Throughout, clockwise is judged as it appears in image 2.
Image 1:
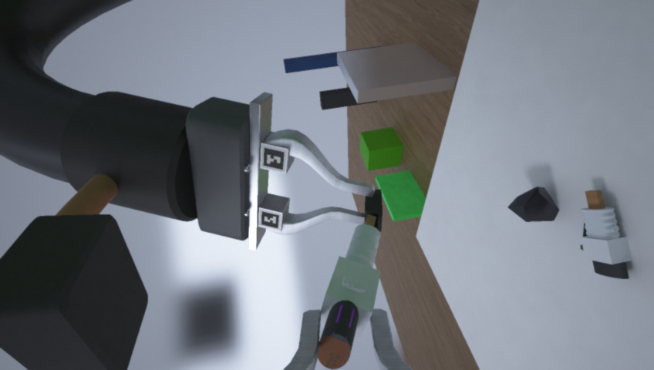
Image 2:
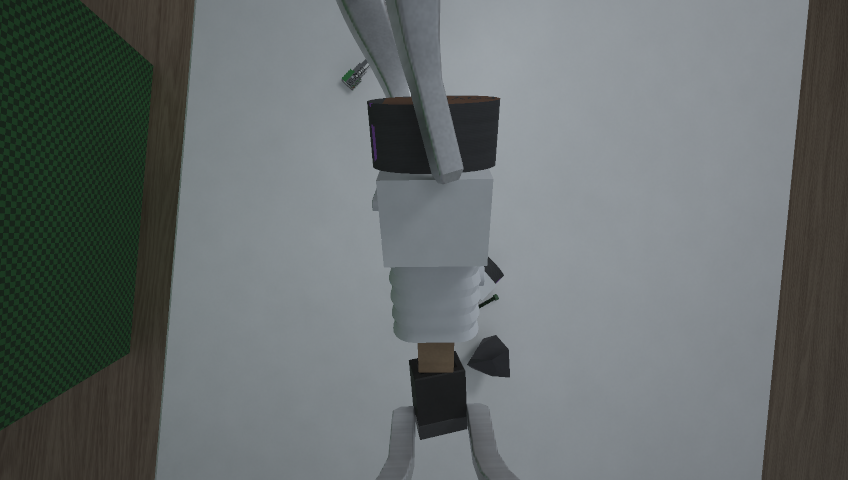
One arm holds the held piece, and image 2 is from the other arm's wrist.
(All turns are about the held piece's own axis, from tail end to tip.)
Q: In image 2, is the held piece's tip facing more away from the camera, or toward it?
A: Away
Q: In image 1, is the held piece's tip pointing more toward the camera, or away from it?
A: Away
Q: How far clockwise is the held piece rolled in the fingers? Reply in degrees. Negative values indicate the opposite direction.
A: 14
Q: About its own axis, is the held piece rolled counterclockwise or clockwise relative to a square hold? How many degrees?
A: 14° clockwise
